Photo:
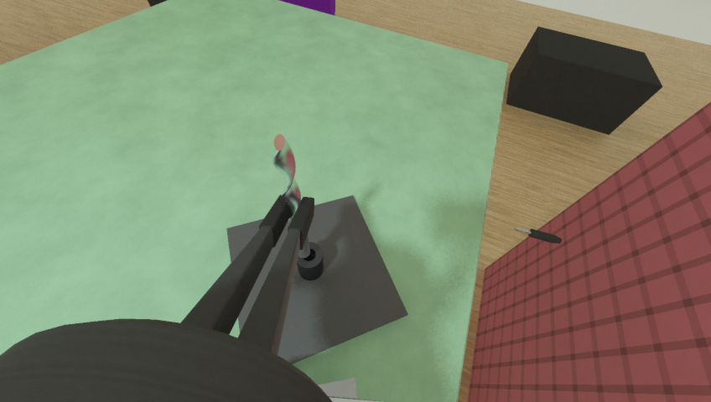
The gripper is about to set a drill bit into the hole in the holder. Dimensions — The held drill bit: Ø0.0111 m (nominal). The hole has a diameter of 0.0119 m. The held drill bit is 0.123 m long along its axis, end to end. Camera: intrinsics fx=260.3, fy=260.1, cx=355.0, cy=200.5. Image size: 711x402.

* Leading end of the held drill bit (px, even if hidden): [303, 252]
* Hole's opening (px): [308, 254]
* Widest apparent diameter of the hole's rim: 14 px
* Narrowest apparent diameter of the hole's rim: 13 px
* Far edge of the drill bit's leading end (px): [302, 247]
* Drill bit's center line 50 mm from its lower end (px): [297, 222]
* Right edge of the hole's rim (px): [315, 253]
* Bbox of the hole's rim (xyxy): [302, 248, 315, 261]
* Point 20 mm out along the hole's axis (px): [307, 244]
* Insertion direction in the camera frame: [-0.08, 0.57, 0.82]
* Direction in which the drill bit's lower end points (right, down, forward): [-0.07, 0.57, 0.82]
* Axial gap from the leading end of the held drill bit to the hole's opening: 8.9 mm
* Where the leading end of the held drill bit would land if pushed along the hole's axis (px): [304, 256]
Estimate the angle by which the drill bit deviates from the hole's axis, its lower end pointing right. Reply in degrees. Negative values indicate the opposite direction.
0
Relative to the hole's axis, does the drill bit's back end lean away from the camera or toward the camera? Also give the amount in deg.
0°
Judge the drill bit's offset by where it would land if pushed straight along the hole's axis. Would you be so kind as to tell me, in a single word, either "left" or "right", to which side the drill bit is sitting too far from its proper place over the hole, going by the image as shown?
left
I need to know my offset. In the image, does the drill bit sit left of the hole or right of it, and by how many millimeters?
Left of it, 3.9 mm
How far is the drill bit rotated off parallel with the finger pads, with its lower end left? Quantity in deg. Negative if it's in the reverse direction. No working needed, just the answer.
0
